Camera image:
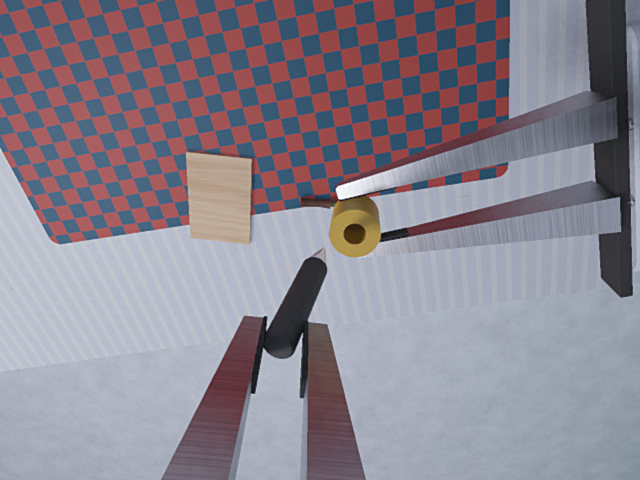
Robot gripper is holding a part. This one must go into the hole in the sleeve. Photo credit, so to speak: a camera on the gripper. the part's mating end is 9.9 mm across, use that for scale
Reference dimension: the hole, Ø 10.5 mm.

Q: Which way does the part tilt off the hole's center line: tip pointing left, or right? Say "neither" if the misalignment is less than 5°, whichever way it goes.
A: right
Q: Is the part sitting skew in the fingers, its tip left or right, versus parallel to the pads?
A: right
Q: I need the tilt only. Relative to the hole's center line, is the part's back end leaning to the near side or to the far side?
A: far side
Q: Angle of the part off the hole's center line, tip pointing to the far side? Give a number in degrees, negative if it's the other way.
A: -3
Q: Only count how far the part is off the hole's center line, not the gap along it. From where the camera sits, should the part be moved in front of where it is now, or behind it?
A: in front
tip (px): (323, 249)
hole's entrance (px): (354, 234)
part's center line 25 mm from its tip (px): (310, 278)
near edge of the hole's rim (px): (356, 223)
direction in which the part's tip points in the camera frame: [0.22, -0.43, 0.88]
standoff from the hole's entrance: 11.7 mm
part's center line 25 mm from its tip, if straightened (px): (318, 277)
